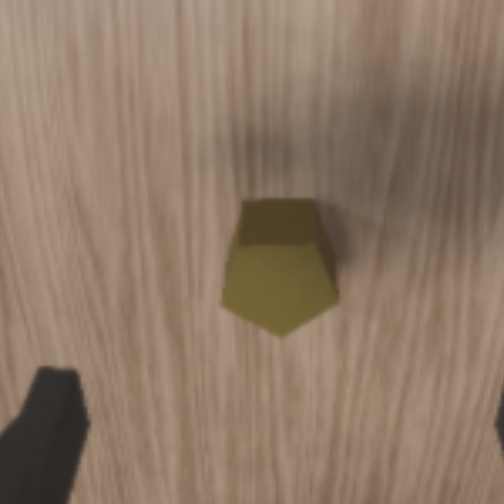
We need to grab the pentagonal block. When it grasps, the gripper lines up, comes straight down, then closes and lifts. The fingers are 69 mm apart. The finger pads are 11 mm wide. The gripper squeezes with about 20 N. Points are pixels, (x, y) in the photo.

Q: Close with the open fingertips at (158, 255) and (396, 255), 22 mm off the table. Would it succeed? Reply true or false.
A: true
